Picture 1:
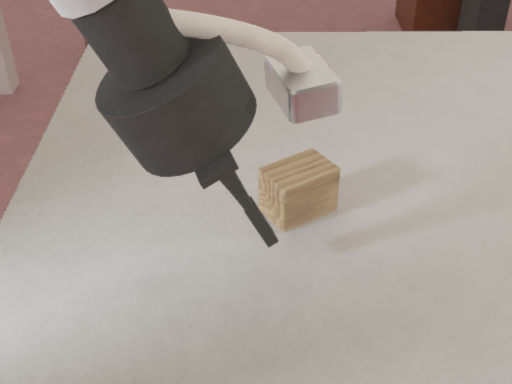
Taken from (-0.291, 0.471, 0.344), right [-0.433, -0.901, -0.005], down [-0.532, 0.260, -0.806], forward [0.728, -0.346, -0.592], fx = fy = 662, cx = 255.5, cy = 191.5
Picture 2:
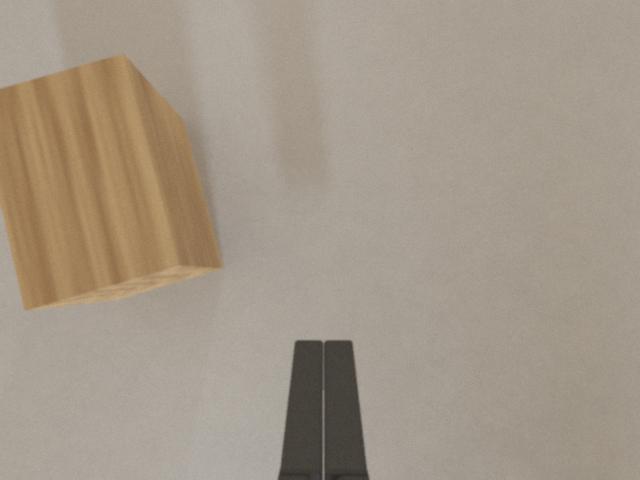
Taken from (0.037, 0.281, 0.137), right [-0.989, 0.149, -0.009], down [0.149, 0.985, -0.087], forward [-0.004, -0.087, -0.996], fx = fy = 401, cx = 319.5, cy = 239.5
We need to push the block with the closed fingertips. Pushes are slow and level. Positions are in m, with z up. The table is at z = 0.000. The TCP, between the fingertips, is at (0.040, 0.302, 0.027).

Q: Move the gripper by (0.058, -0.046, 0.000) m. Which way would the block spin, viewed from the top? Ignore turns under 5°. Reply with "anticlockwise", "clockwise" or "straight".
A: clockwise
